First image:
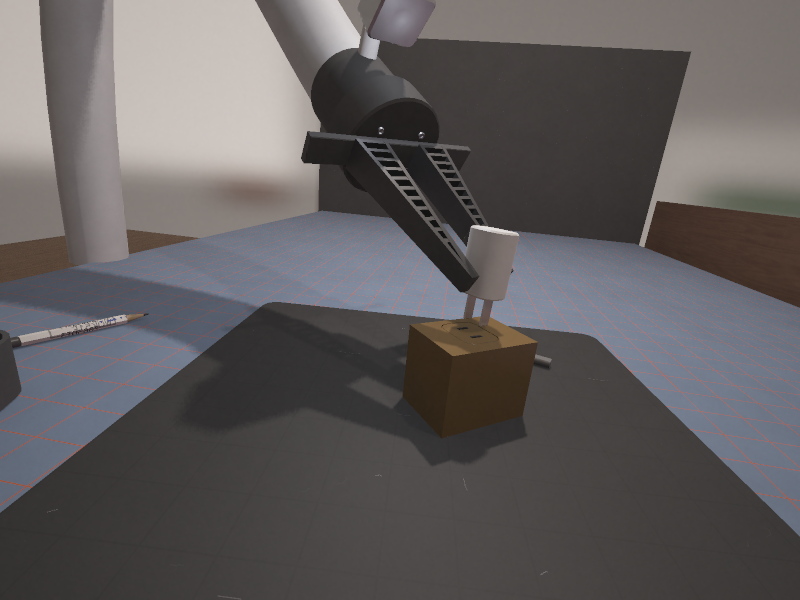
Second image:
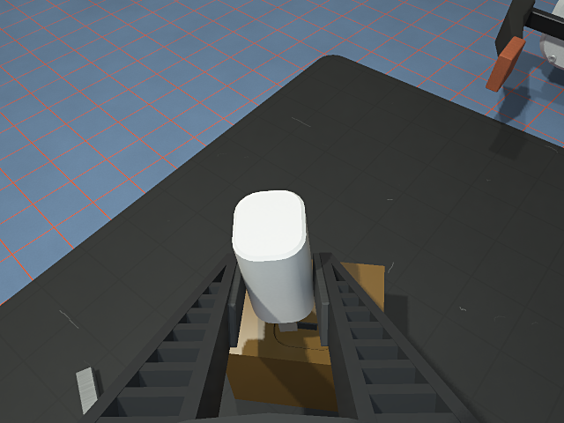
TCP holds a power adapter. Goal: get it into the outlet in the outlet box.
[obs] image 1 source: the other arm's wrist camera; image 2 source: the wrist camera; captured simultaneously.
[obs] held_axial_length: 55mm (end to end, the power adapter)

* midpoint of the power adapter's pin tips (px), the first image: (475, 321)

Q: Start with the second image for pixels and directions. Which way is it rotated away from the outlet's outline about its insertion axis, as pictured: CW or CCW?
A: CCW

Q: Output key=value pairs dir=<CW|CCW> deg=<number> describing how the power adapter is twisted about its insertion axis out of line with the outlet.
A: dir=CCW deg=8
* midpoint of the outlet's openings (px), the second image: (308, 310)
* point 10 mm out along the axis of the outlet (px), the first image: (471, 316)
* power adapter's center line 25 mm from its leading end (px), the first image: (483, 281)
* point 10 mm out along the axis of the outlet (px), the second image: (308, 297)
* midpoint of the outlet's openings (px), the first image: (469, 332)

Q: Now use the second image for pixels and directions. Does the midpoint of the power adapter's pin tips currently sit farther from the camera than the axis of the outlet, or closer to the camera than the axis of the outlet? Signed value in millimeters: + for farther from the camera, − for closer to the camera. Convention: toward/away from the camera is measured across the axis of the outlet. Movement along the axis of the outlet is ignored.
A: -3

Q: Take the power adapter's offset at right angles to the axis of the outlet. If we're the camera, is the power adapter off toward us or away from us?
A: toward us
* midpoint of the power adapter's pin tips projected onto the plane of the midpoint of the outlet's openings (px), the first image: (474, 328)
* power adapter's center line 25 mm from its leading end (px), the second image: (280, 277)
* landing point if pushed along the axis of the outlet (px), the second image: (289, 319)
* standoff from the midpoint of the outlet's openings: 4 mm
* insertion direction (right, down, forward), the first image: [-0.09, 0.95, 0.30]

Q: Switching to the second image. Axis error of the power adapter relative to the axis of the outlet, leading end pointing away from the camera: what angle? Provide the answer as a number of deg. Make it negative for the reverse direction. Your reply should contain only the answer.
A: -1
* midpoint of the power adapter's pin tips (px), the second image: (288, 314)

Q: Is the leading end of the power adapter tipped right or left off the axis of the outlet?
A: right

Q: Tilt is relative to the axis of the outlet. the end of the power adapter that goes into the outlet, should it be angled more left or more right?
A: left

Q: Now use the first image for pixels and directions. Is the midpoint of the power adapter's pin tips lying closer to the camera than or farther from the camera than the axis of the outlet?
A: farther
